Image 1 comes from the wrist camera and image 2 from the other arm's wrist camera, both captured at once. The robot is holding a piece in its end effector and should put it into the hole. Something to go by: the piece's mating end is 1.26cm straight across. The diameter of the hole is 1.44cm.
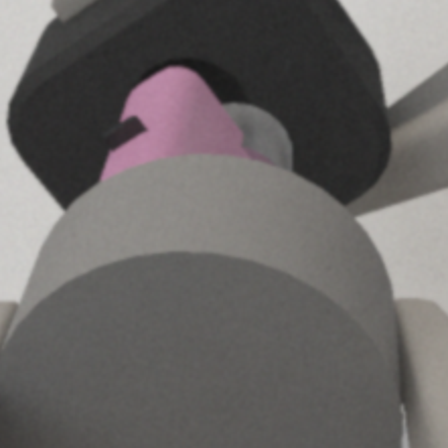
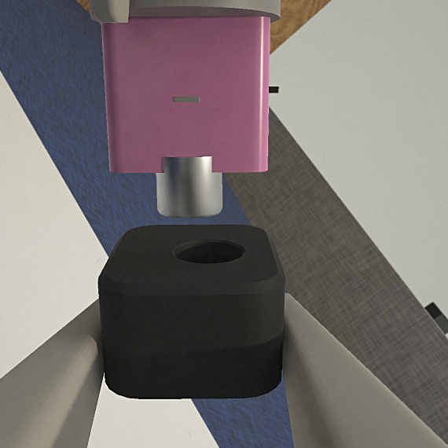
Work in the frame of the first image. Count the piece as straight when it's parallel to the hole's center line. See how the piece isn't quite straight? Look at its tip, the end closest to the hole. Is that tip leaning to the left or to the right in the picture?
Right
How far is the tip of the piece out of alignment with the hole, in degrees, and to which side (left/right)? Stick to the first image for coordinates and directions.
2 degrees, right
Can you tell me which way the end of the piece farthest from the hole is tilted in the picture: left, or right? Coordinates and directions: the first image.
Left
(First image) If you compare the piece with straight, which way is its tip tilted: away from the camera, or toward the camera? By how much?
Toward the camera, 2 degrees
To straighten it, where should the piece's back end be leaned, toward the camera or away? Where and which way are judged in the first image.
It should be leaned toward the camera.
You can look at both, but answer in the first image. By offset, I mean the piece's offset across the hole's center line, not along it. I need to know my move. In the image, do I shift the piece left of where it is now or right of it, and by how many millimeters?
Left of it, 5.9 mm
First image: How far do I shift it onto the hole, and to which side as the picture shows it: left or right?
5.9 mm to the left
